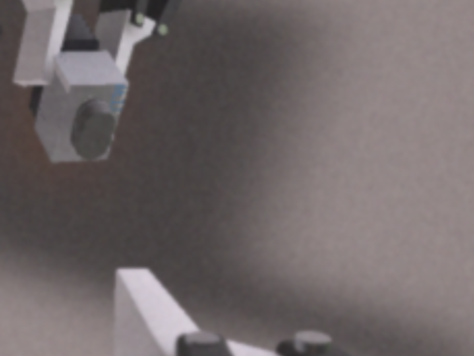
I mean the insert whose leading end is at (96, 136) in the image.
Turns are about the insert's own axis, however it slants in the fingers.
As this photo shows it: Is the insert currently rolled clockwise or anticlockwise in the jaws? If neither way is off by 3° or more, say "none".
anticlockwise
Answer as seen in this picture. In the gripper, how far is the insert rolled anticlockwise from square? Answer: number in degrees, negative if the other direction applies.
24
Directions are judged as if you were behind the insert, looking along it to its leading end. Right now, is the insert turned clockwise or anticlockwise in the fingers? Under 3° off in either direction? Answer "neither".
clockwise
